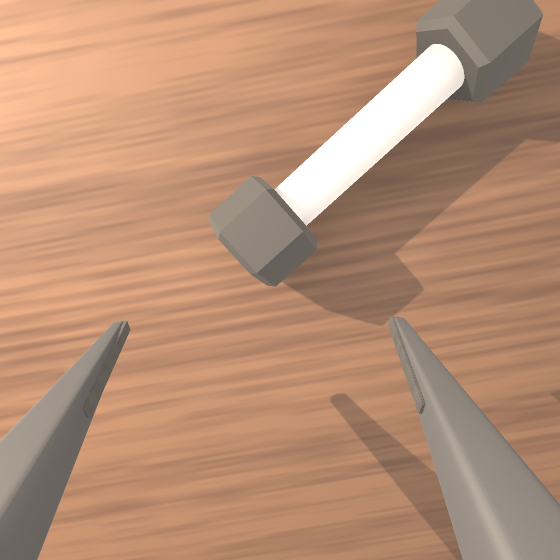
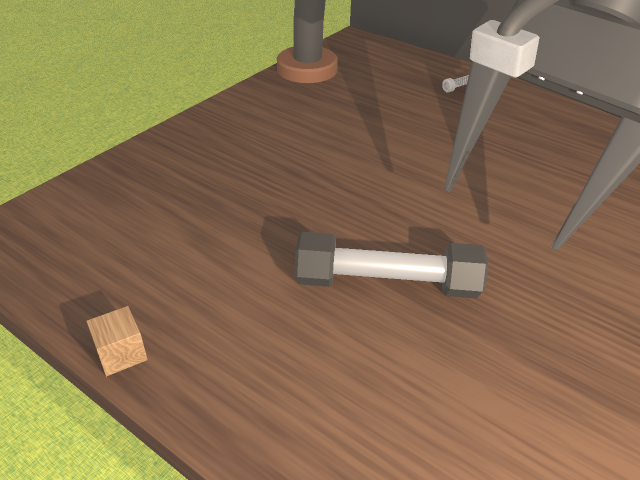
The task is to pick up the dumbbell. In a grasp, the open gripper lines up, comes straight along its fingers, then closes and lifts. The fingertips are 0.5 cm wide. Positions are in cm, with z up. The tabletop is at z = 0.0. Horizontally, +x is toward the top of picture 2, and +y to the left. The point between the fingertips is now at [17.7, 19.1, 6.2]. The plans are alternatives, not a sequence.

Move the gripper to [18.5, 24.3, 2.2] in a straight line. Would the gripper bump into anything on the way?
Yes

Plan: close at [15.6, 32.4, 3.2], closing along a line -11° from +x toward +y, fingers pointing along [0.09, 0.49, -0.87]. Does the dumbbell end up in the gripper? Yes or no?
No

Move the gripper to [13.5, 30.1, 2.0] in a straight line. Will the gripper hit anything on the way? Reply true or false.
true
